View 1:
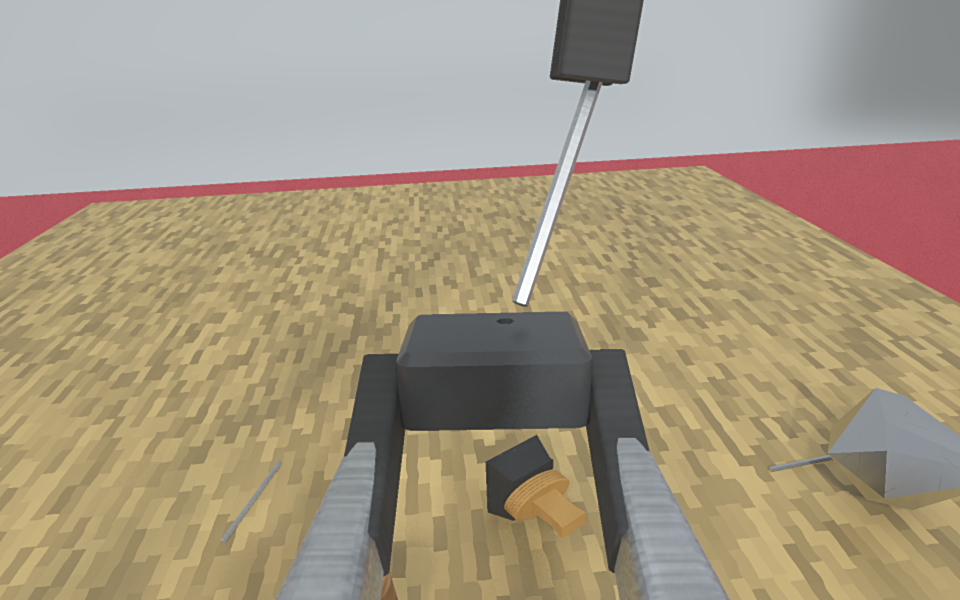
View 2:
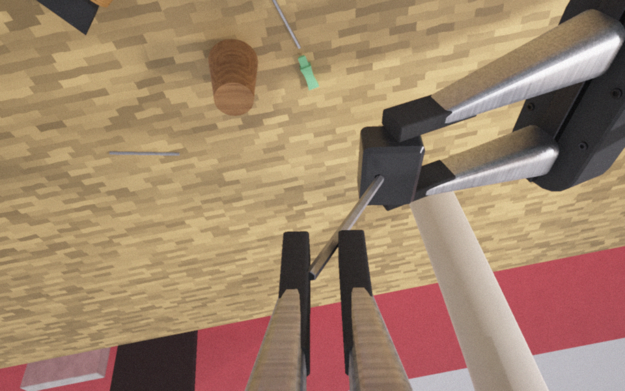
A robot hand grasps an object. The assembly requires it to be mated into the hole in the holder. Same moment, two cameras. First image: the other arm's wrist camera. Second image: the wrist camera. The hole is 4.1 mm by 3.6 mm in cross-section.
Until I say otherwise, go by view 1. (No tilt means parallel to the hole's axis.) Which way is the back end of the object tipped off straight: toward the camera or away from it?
The back end is tipped away from the camera.
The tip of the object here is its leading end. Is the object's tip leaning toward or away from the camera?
It's leaning toward the camera.
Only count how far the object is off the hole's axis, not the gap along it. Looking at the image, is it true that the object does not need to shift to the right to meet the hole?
Yes
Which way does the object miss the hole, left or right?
right
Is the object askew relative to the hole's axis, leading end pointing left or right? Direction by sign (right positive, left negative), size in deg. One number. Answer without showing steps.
-19
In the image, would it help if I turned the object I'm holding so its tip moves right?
Yes
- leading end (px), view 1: (519, 304)
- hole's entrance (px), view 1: (505, 321)
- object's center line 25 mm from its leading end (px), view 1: (554, 199)
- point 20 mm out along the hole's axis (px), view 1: (503, 231)
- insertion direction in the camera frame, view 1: [0.03, 0.95, 0.31]
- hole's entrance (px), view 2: (378, 177)
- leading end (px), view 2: (380, 178)
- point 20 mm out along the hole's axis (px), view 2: (384, 211)
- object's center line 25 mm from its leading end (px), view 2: (362, 203)
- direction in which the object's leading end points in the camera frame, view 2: [0.42, -0.43, 0.80]
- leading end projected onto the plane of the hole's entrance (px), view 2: (379, 172)
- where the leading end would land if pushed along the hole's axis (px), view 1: (519, 320)
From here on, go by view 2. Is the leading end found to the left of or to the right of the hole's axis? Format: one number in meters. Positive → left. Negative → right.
-0.001
